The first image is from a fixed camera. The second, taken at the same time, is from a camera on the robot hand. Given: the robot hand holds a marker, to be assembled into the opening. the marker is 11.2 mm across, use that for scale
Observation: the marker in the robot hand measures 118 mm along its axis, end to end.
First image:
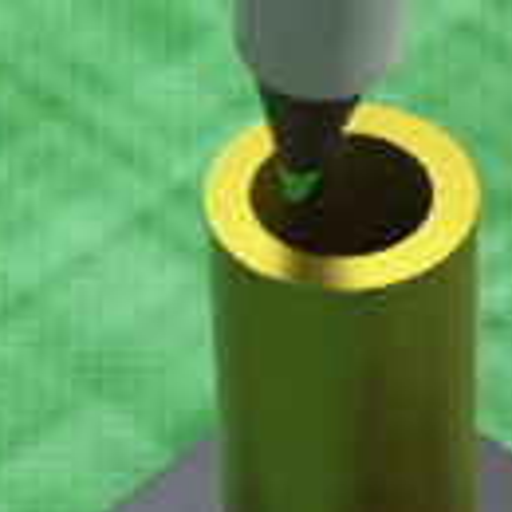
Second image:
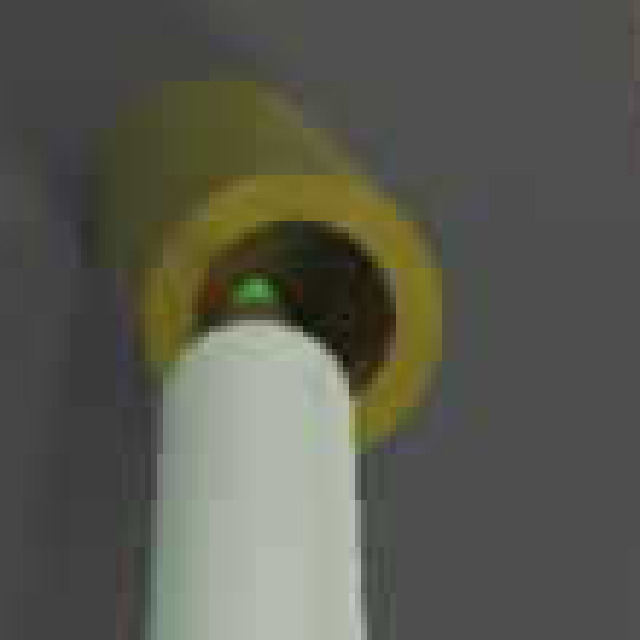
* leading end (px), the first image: [296, 194]
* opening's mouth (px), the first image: [341, 194]
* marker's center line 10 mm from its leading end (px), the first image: [306, 109]
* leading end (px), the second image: [256, 290]
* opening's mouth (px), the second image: [294, 319]
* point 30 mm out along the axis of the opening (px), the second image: [350, 402]
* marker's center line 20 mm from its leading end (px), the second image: [256, 418]
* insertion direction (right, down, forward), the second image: [-0.10, -0.17, 0.98]
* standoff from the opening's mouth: 0.3 mm
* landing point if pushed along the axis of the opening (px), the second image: [255, 290]
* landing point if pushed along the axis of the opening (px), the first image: [296, 198]
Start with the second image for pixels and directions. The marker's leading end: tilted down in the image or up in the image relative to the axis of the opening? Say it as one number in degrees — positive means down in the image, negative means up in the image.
-13
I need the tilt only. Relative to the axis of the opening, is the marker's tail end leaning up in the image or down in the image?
down
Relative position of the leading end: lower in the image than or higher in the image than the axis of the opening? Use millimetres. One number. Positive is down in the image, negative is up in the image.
-1.9
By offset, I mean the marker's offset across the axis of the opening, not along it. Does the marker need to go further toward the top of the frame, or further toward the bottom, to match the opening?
Further toward the bottom
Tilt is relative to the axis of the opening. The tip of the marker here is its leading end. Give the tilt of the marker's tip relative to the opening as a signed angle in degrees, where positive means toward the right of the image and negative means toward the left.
+5°
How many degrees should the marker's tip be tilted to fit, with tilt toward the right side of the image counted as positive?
-5°
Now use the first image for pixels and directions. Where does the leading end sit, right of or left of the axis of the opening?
left
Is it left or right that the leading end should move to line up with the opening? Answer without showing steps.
right
